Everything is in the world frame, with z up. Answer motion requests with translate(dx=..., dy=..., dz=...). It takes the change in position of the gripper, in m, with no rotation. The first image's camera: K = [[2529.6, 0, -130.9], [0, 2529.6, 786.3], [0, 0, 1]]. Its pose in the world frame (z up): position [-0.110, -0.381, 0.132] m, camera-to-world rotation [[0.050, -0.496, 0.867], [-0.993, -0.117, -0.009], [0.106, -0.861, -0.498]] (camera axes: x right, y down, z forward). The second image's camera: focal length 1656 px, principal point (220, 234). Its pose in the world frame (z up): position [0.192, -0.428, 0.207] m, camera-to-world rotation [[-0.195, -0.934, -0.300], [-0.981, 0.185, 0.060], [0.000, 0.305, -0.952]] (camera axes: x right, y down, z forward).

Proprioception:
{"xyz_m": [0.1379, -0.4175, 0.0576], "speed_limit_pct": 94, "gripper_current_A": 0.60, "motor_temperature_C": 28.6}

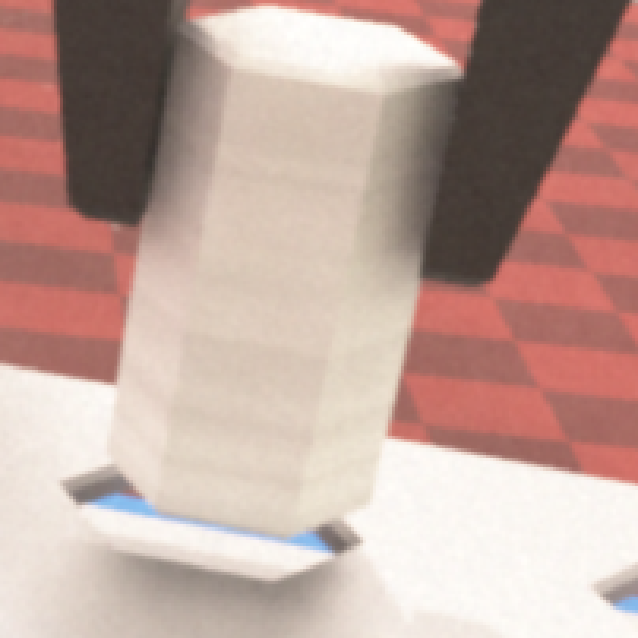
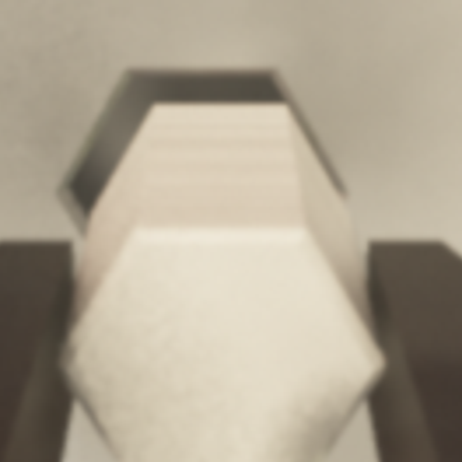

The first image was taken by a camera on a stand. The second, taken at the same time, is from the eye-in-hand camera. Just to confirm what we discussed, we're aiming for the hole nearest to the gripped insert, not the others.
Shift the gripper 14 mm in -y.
translate(dx=0.0000, dy=-0.0140, dz=0.0000)
